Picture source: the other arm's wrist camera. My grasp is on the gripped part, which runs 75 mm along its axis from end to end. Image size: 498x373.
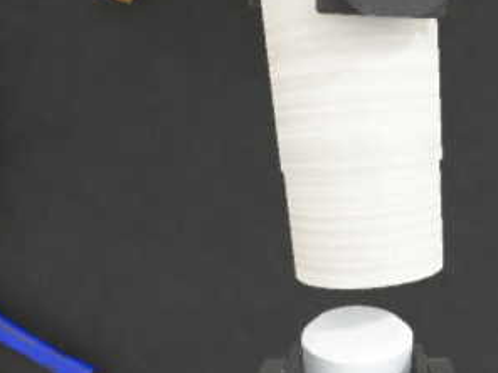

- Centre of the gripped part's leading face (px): [369, 269]
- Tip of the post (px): [357, 326]
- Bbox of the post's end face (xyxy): [311, 306, 402, 348]
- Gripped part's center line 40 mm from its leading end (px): [352, 45]
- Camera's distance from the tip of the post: 12.1 cm
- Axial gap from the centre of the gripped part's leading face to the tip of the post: 8.8 mm
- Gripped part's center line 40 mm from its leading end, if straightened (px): [370, 44]
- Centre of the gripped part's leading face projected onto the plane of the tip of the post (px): [369, 309]

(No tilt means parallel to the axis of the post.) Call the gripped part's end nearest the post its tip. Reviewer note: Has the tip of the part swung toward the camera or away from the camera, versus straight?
The tip has swung 10.2° toward the camera.

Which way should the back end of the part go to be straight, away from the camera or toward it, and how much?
Toward the camera, 10.2 degrees.

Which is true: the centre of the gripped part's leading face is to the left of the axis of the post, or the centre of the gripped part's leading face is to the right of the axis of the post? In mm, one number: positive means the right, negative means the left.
2.4

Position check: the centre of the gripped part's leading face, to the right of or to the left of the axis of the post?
Right

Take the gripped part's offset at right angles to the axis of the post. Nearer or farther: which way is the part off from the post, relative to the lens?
Farther

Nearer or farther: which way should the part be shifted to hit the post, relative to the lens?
Nearer

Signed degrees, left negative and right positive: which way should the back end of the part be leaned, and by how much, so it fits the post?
+4.6°
